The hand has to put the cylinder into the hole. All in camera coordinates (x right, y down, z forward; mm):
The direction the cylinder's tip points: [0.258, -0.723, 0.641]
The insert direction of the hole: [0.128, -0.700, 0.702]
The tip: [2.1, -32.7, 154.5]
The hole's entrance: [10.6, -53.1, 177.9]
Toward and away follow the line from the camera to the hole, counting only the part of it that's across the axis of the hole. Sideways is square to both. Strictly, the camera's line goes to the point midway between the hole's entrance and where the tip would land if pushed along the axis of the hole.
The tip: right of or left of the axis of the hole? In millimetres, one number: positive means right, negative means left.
-4.7

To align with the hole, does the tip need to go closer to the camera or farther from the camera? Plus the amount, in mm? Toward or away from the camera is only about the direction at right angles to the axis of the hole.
farther, 1.5 mm

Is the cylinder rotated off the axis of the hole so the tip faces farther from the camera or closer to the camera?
closer

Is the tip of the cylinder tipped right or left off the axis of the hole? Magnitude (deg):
right, 7°
